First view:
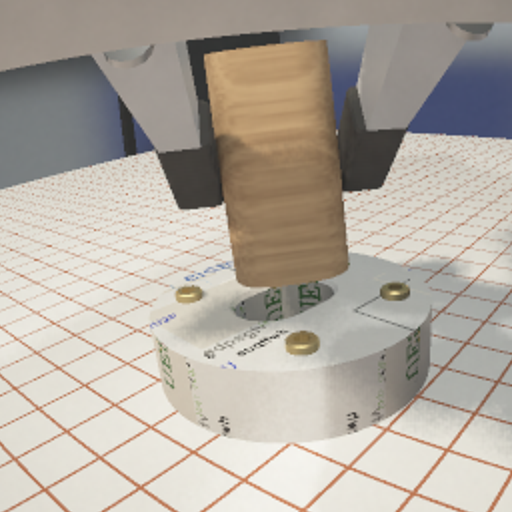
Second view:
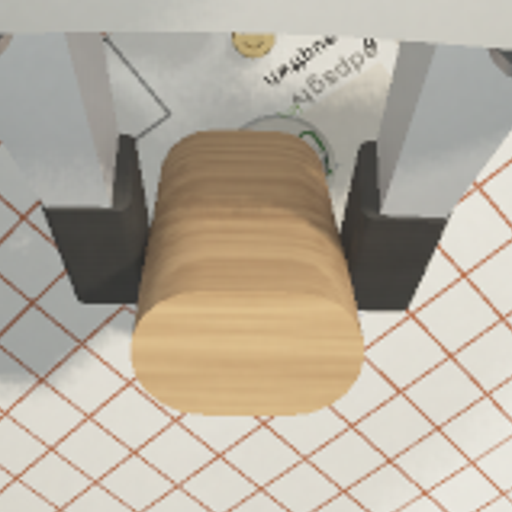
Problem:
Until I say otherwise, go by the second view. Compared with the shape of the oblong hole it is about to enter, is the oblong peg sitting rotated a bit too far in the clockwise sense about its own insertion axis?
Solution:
Yes
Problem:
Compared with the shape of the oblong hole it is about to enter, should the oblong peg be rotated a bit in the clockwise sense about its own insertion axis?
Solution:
No
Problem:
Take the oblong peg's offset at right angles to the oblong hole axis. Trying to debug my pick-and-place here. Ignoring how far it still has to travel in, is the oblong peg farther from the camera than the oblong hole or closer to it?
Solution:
Closer
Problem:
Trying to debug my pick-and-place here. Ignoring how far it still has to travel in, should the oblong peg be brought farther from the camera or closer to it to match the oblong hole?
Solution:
Farther
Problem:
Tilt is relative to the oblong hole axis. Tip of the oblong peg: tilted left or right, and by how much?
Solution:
Left by 2°
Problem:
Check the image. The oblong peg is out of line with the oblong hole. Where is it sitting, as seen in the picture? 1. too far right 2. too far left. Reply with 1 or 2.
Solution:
2
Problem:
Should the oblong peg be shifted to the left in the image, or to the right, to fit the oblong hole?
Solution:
It should be shifted to the right.
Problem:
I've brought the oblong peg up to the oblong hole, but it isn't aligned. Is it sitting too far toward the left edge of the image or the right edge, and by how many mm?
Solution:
The left edge, 2 mm
